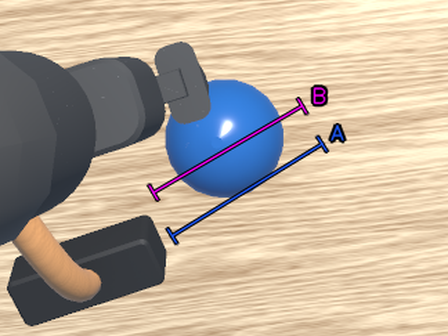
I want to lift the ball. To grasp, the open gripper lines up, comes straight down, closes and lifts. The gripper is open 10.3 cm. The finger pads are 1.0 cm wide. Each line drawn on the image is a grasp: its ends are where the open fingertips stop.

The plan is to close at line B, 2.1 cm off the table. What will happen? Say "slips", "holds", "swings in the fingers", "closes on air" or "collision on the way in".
holds
